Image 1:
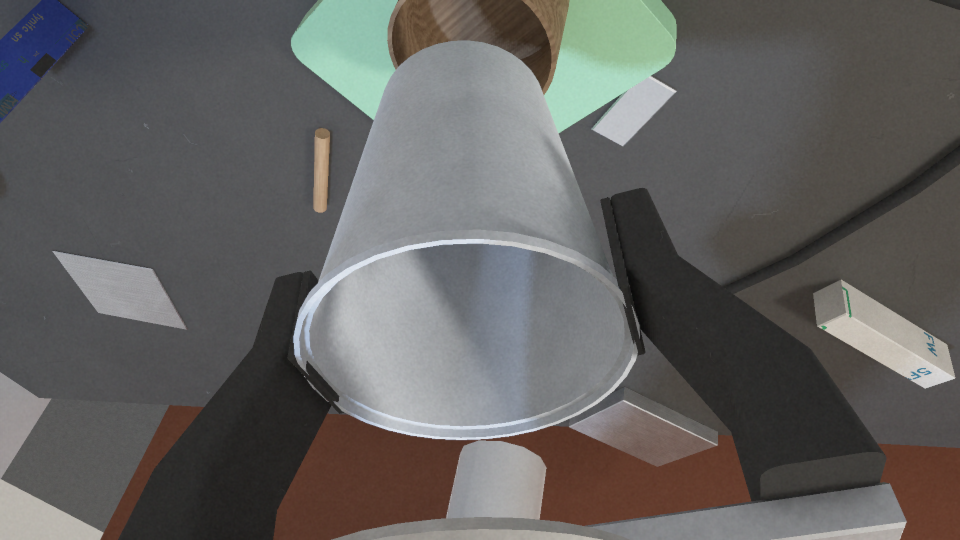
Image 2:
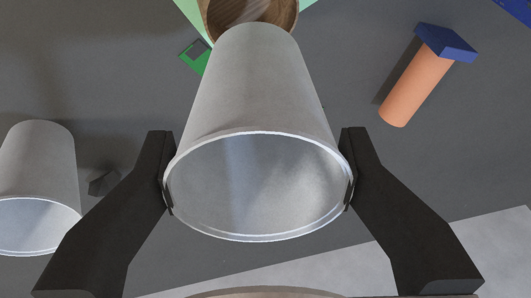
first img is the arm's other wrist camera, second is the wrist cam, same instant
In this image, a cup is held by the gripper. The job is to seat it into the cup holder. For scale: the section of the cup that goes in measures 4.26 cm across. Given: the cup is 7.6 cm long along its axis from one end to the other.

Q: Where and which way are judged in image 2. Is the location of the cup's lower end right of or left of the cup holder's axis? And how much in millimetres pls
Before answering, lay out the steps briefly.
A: Tip at (256, 62), cup holder at (252, 16)
Gap along the axis ≈ 34.3 mm
Pushed straight in, it lands at (240, 25)
Its miss has a component of 14.9 px left
Scale that way ≈ 1.91 px/mm
Offset = 14.9 / 1.91 = 7.8 mm
=> Left, 7.8 mm
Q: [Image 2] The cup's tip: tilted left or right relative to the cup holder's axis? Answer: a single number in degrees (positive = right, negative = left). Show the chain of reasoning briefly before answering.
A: Tip at (256, 62)
50 mm back along its center line: (257, 140)
If it were straight, that would be at (287, 137)
The difference has a component of 28.2 px left
At about 2.59 px/mm, that's 28.2 / 2.59 = 10.9 mm
Its tail end leans asin(10.9 / 50) = 13° that way, so its tip points right
=> +13
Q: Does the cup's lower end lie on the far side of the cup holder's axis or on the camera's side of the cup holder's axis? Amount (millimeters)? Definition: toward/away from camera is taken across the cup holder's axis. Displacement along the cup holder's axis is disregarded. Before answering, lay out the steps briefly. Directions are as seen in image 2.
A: Image 2: tip at (256, 62), cup holder at (252, 16)
Image 1: tip at (463, 114), cup holder at (470, 54)
Let g be the gap along the axis, d the offset away from image 2's camera, and s the offset to the right in image 2
s ≈ -7.8 mm
In image 2 it looks 19.1 mm out along the axis: 0.52 g + 0.85 d + 0.03 s = 19.1
In image 1 it looks 14.8 mm out along the axis: 0.6 g - 0.47 d + 0.65 s = 14.8
Solving: g = 34.4 mm, d = 1.7 mm
=> Far side, 1.7 mm
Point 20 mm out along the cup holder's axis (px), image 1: (456, 96)
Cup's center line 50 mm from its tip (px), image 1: (466, 255)
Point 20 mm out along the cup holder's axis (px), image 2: (262, 36)
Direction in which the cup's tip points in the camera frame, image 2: [-0.03, -0.75, 0.66]
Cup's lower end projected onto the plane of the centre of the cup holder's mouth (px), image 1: (487, 38)
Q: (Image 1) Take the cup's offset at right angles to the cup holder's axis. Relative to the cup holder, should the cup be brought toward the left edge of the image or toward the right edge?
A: It should be brought toward the left edge.
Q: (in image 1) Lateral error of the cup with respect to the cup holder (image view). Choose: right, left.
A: Right
